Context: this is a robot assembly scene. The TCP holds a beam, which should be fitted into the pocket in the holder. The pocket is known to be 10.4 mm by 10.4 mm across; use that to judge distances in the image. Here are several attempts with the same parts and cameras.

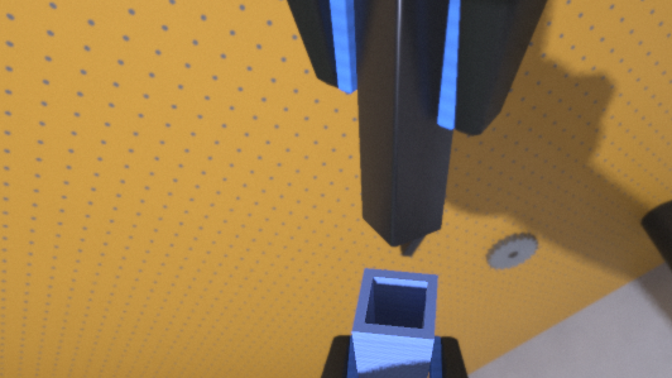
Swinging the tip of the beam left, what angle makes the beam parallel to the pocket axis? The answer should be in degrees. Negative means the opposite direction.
0

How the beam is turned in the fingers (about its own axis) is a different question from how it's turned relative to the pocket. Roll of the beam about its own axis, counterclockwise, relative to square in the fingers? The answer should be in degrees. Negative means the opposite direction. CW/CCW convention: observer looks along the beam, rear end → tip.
-25

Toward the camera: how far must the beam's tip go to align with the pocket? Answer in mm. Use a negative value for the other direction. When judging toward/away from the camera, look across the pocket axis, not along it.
7

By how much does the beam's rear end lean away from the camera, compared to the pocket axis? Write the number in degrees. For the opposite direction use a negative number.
8

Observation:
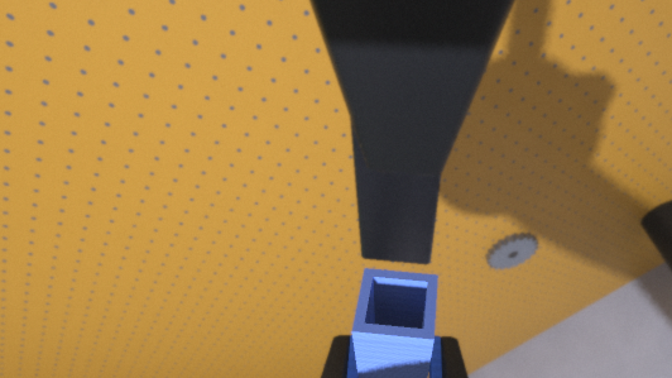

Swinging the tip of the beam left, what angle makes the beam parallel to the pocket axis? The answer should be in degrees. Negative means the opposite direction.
0

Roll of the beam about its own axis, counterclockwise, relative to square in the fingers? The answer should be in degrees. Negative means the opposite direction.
0

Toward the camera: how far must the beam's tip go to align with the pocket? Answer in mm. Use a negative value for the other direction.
0

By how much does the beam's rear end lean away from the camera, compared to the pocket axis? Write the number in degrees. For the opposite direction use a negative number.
0

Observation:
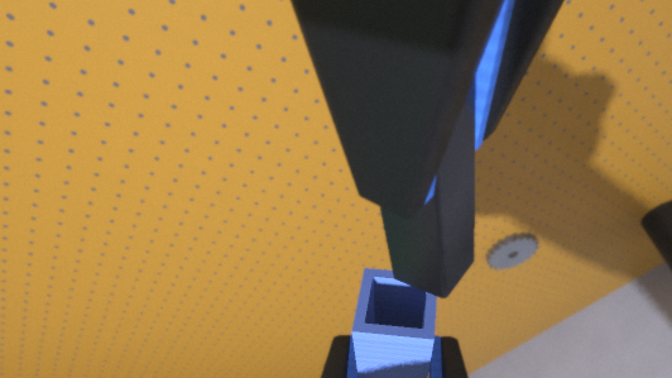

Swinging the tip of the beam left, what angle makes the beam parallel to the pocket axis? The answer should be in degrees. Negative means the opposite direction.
9

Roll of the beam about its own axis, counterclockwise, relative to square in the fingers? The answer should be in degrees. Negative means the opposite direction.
0

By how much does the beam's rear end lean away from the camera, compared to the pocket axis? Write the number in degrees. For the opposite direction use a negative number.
5

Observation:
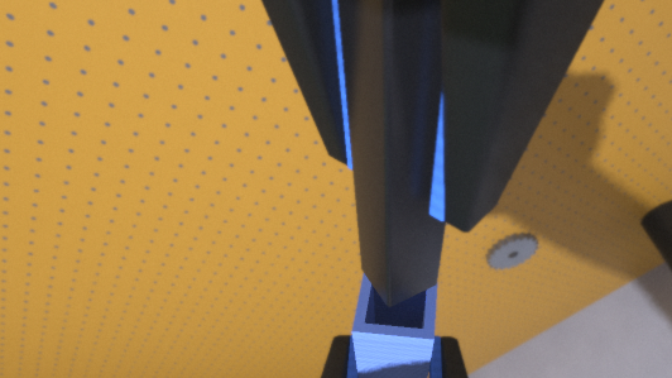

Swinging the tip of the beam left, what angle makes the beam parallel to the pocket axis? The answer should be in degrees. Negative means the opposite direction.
0

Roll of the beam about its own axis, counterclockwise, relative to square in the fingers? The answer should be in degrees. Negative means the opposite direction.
-19

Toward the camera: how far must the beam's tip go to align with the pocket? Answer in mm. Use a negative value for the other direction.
2

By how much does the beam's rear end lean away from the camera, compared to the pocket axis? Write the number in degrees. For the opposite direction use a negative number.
0

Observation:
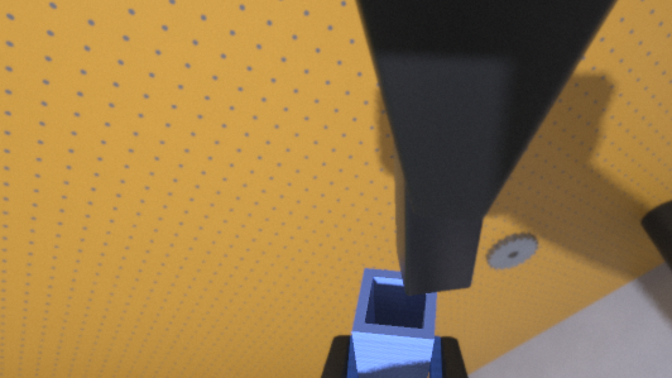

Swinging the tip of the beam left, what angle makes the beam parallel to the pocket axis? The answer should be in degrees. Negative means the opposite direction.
2

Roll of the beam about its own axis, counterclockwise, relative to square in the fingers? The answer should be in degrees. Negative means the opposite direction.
15

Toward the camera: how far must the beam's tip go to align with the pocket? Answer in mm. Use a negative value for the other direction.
-2

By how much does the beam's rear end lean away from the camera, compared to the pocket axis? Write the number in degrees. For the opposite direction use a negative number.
2
